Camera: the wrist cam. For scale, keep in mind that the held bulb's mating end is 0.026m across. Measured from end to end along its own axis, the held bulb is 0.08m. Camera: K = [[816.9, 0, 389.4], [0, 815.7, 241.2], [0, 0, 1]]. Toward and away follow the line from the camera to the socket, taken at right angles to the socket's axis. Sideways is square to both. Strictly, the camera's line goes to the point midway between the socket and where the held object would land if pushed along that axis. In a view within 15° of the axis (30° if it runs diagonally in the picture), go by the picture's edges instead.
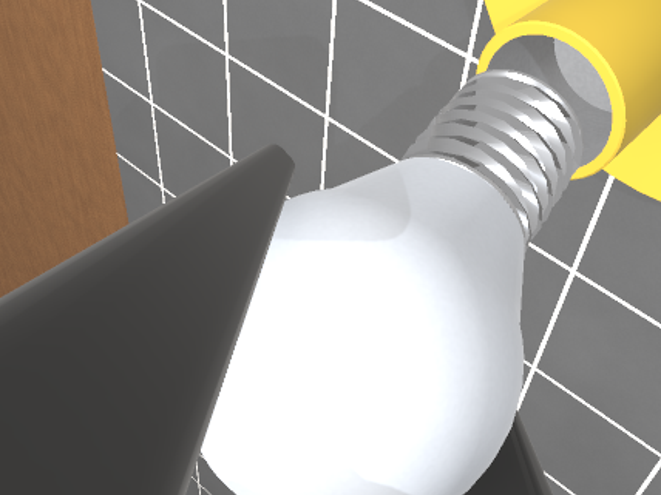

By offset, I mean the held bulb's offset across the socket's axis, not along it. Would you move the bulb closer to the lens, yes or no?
Yes
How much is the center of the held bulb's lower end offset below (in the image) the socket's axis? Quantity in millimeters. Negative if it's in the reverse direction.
0
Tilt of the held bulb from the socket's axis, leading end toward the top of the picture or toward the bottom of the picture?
up
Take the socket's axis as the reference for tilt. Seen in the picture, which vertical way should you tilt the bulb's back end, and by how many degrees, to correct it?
Up, 11.4°
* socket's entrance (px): (545, 105)
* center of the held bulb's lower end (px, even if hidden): (519, 126)
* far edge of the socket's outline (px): (502, 138)
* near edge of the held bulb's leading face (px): (560, 95)
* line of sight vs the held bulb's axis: 45.5 deg
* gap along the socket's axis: 7 mm
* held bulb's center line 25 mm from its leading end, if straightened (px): (436, 192)
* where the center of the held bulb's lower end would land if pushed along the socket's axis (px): (540, 110)
